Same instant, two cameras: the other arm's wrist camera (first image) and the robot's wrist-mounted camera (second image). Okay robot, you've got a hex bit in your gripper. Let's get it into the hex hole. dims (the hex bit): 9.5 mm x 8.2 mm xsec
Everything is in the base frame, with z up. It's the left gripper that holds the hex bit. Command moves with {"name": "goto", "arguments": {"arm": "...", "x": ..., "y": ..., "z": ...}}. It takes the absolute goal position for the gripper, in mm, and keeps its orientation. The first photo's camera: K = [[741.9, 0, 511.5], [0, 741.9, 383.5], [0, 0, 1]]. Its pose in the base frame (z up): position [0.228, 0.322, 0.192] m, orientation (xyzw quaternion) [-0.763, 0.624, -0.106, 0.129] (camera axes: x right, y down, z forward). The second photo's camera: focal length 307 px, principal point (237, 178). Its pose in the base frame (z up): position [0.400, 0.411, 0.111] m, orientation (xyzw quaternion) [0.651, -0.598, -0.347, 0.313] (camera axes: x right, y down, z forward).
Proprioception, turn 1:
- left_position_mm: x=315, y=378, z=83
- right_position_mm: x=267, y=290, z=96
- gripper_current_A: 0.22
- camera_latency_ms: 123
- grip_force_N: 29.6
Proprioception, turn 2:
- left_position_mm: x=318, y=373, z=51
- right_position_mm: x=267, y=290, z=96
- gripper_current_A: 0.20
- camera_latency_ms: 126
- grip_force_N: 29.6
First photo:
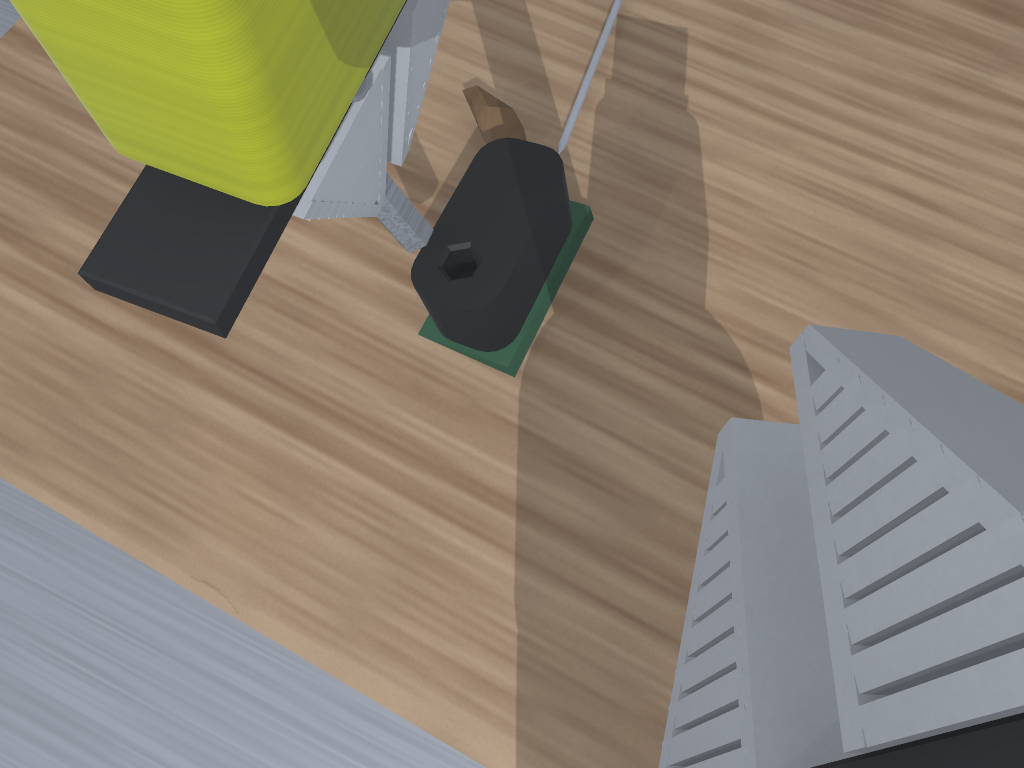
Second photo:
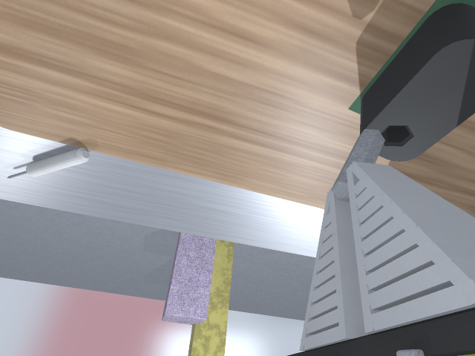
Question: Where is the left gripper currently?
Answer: x=318, y=373, z=51

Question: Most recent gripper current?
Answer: 0.20 A
